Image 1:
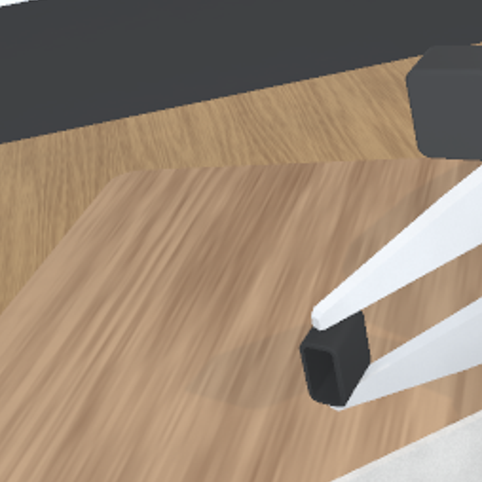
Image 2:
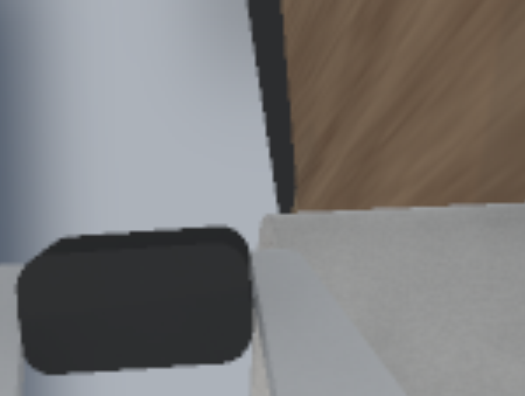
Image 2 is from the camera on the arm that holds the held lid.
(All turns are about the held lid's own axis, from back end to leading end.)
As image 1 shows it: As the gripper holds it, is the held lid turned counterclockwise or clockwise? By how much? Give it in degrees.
Clockwise, 1°
